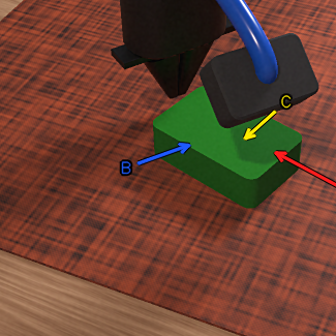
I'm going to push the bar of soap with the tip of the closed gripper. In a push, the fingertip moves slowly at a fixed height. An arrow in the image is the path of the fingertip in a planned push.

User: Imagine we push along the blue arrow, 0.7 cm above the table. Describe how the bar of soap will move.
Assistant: It slides, and turns clockwise by about 25° (seen from above).
